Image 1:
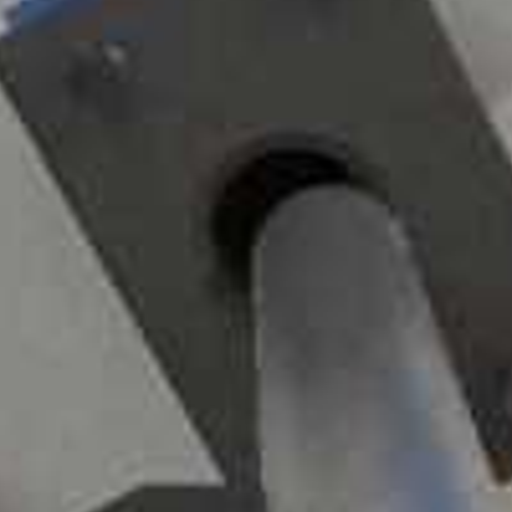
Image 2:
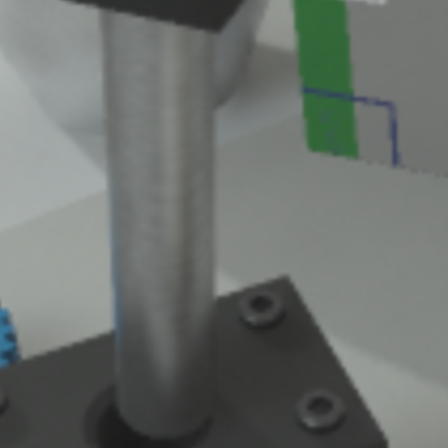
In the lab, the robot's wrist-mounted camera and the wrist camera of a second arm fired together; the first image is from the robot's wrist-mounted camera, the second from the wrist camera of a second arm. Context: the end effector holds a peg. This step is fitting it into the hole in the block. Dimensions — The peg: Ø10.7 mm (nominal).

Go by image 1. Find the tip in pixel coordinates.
(330, 263)
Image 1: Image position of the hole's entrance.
(294, 235)
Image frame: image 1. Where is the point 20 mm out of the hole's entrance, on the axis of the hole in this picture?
(312, 284)
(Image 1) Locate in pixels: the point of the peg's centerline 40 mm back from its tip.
(367, 446)
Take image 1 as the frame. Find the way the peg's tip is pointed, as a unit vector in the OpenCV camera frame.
[-0.01, -0.32, 0.95]
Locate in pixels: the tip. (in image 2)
(166, 400)
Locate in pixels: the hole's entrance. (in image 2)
(147, 421)
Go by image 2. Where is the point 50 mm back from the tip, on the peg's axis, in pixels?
(157, 58)
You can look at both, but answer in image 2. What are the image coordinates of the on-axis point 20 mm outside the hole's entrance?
(130, 294)
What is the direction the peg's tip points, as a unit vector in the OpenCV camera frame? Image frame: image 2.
[-0.04, 0.71, 0.71]
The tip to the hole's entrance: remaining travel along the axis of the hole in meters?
0.0009 m
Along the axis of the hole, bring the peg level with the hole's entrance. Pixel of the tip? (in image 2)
(166, 405)
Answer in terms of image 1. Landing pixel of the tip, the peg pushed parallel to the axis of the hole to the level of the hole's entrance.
(329, 261)
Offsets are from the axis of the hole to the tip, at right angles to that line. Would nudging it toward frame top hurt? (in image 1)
No
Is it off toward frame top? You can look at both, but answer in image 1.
No
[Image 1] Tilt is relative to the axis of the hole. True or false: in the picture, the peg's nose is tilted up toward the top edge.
True
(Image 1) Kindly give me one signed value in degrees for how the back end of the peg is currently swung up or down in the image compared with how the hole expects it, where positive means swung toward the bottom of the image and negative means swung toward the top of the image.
+4°
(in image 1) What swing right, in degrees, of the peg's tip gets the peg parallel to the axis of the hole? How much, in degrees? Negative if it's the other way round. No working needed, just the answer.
-1
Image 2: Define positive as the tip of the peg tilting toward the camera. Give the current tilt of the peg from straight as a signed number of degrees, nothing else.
-2
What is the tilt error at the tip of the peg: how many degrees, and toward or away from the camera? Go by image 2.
2° away from the camera
